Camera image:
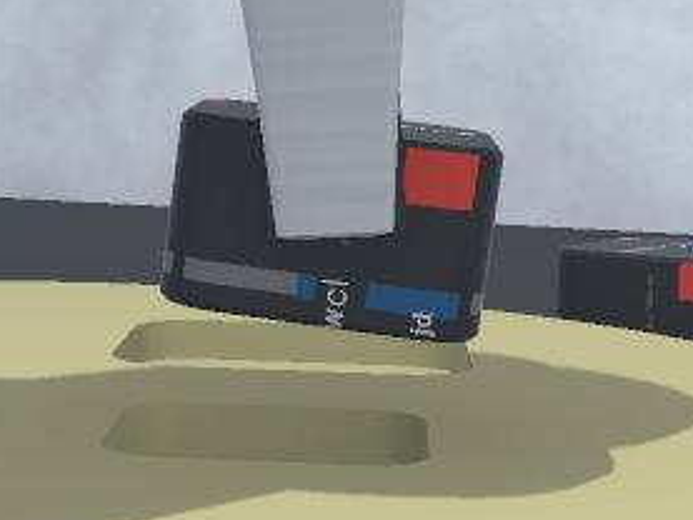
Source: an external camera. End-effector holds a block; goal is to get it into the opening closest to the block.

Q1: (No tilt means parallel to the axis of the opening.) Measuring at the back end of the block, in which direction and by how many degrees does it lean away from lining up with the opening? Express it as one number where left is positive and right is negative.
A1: -6°

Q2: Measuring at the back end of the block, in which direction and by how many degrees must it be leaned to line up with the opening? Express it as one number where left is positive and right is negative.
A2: +6°

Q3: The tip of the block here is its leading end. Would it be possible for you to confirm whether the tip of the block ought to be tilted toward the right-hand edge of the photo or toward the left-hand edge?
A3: It ought to be tilted toward the right-hand edge.

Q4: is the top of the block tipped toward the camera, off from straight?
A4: yes

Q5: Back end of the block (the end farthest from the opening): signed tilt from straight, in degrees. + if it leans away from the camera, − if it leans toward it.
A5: -2°

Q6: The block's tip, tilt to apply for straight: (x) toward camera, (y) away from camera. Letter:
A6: x

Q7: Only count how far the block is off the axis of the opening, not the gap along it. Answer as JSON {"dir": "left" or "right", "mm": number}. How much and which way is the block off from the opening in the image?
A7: {"dir": "right", "mm": 6.4}

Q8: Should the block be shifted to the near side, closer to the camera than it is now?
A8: Yes

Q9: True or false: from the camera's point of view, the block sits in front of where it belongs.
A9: False

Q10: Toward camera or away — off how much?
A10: 5.7 mm away from the camera.
